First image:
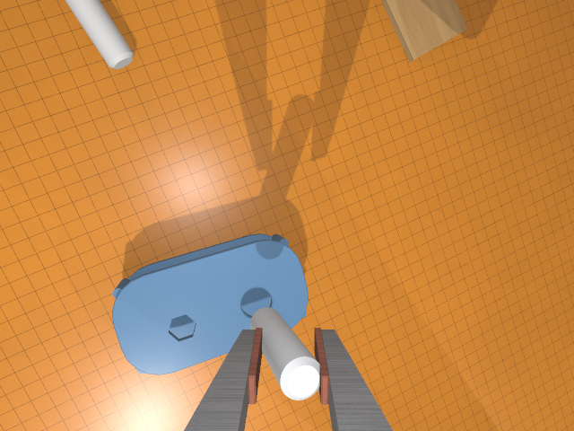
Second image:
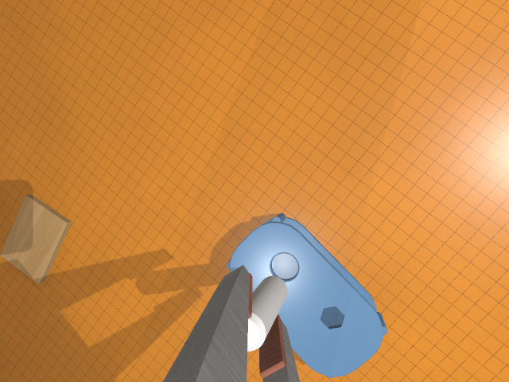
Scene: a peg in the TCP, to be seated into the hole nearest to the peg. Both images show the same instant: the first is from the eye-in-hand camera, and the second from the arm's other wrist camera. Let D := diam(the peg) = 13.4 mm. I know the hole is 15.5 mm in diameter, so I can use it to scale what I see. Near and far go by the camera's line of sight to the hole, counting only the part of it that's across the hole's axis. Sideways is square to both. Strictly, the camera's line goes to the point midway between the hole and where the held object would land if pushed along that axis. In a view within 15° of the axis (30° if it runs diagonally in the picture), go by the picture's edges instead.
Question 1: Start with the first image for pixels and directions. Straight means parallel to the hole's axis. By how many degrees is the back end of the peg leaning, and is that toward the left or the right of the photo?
2°, toward the right.
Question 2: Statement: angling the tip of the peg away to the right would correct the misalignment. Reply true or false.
true
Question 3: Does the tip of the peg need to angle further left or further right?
Further right
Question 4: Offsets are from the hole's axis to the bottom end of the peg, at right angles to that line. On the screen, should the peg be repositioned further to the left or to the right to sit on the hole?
It should be repositioned further to the right.
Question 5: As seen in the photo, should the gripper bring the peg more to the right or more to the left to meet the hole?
It should bring it more to the right.
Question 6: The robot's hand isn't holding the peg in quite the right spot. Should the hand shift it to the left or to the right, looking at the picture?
It should shift it to the right.
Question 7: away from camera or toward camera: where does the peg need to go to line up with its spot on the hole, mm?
away from camera, 2 mm
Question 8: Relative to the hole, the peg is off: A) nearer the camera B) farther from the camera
A
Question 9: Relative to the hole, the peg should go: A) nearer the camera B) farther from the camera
B
